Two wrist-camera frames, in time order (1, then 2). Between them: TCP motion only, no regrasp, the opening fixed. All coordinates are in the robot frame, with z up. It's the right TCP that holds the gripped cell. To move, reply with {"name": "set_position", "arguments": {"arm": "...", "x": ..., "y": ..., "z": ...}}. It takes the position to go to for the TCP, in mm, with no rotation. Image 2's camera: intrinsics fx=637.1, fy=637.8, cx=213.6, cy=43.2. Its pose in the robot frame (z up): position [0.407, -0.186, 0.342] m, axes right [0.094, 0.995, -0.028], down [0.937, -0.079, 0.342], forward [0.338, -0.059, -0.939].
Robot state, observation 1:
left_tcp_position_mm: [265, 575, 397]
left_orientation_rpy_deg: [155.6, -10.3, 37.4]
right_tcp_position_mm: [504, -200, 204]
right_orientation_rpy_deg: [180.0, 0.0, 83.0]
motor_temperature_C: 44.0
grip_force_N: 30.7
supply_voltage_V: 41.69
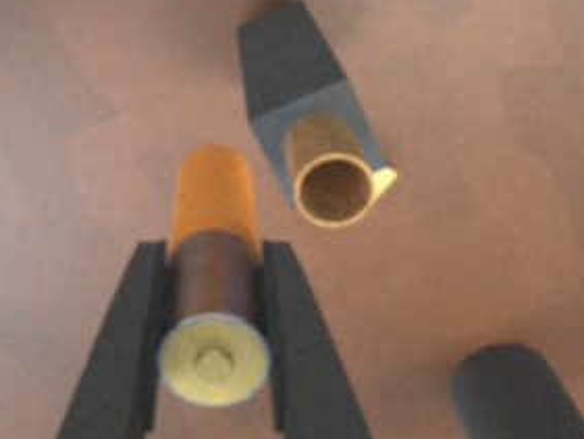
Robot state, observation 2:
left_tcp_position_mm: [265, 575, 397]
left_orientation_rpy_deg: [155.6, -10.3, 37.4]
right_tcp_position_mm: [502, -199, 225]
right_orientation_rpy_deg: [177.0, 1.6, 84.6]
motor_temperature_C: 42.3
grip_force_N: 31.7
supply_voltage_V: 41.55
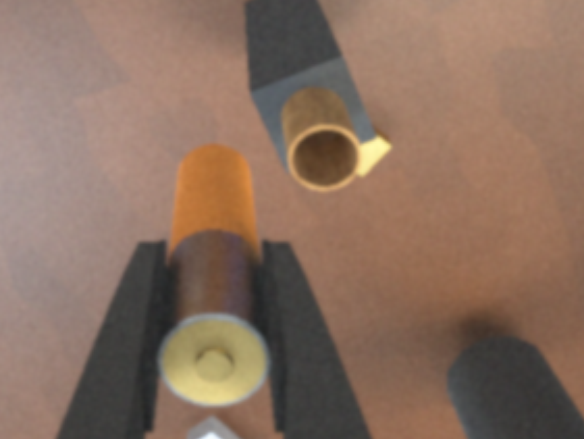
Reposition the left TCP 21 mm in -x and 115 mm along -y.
{"name": "set_position", "arguments": {"arm": "left", "x": 244, "y": 460, "z": 397}}

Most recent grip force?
31.7 N
